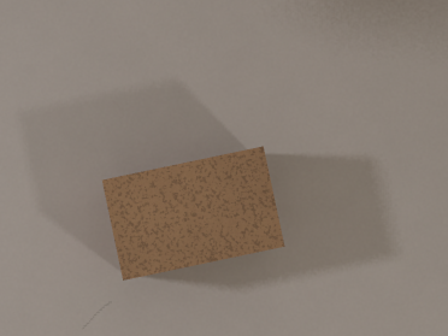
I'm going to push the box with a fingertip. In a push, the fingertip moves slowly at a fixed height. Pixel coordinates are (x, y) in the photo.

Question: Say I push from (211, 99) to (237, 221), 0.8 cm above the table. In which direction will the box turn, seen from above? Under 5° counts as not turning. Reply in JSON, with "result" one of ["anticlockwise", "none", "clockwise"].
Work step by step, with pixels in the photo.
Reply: In the photo, it goes mostly down.
The center of mass is at (190, 213).
The push's line passes right of the center of mass.
Pushing down, right of the center of mass, turns it clockwise.
Answer: {"result": "clockwise"}
